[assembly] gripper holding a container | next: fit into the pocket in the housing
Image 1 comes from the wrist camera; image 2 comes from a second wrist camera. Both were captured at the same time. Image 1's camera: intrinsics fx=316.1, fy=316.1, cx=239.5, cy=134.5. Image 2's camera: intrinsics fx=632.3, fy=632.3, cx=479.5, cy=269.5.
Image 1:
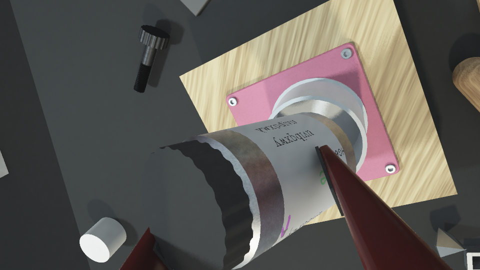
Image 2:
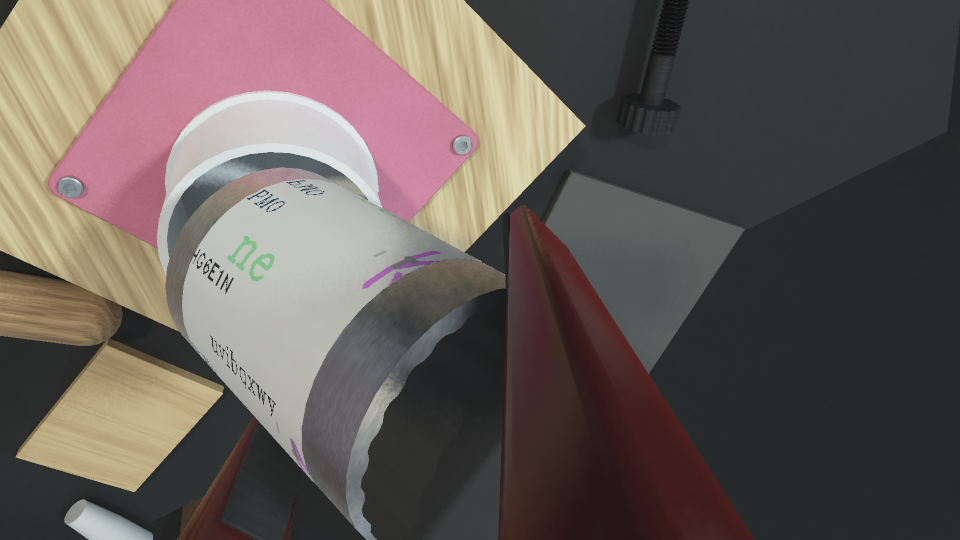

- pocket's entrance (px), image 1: (312, 145)
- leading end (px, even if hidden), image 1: (311, 159)
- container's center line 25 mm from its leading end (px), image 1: (283, 170)
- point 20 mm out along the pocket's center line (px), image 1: (308, 161)
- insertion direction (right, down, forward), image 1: [0.30, -0.38, 0.88]
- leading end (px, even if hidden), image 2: (271, 266)
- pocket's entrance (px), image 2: (279, 247)
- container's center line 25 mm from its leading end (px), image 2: (325, 308)
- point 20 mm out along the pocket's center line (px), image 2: (280, 289)
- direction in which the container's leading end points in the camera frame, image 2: [-0.69, -0.38, 0.62]
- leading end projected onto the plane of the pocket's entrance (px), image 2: (270, 241)
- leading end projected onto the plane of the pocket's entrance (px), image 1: (313, 149)

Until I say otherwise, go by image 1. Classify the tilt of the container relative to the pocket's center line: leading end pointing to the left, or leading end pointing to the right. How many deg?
27° right

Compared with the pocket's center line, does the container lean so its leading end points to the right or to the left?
right

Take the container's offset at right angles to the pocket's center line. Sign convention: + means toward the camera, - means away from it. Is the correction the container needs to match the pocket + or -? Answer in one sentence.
The correction is +.

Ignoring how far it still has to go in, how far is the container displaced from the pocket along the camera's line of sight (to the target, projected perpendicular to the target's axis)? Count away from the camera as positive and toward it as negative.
+2 mm

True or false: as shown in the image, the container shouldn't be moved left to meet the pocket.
False

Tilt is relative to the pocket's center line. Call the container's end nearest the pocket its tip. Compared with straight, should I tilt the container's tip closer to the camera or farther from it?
Closer to the camera.

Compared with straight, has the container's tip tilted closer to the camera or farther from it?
Farther from the camera.

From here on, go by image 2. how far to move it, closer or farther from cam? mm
farther, 2 mm

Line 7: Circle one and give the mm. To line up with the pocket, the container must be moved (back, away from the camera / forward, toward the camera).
Back, away from the camera, 2 mm

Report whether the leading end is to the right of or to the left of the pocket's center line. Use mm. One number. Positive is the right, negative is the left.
-2

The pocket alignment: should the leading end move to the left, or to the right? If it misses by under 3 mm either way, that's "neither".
neither

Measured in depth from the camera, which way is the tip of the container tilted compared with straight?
Away from the camera

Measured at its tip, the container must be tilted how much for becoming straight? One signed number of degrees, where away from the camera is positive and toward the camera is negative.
-6°
